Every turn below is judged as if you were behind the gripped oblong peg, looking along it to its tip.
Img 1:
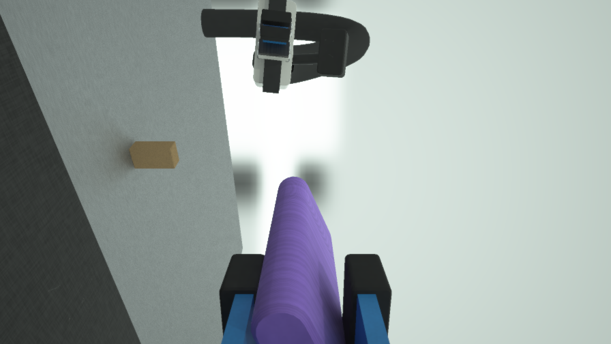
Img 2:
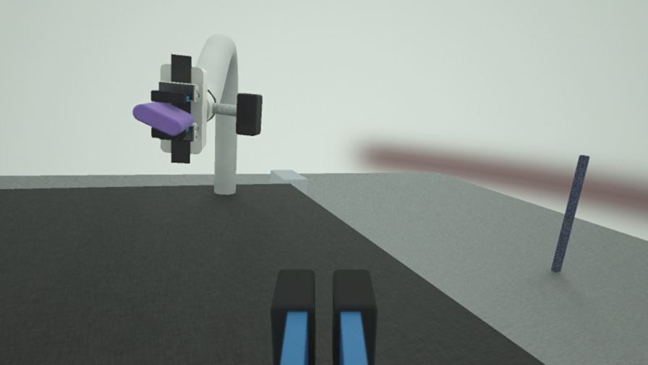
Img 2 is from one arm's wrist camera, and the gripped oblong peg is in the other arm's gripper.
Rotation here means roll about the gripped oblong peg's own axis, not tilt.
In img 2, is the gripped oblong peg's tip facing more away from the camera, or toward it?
Toward

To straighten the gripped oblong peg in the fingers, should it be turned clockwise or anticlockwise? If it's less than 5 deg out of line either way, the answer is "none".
Clockwise

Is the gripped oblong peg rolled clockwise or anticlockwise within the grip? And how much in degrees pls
24 deg anticlockwise
